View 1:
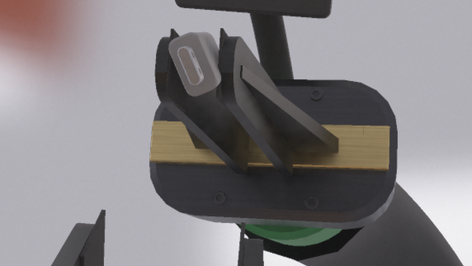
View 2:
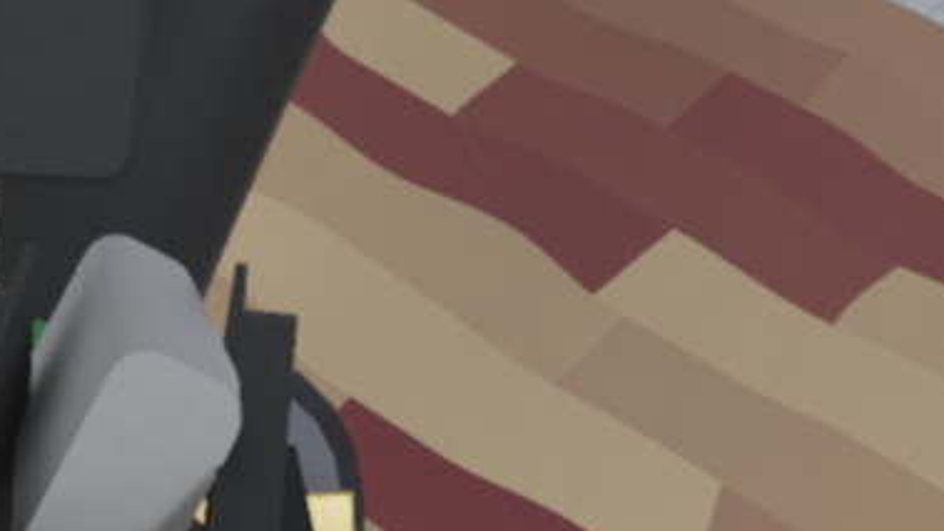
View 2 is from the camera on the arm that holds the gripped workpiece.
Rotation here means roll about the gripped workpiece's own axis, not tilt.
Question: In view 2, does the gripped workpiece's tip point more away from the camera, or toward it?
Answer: Away
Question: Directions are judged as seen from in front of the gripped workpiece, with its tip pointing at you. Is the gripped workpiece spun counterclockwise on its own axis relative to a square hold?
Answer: Yes
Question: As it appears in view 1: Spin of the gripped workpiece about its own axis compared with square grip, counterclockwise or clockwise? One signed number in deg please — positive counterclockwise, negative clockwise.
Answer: 23
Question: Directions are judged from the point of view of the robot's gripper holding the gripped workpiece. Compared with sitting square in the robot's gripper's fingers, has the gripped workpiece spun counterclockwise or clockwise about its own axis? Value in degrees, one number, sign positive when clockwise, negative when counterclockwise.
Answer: 23
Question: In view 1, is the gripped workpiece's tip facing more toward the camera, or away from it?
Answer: Toward
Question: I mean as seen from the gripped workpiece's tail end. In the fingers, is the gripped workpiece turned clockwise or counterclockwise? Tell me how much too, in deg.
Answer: 23 degrees clockwise
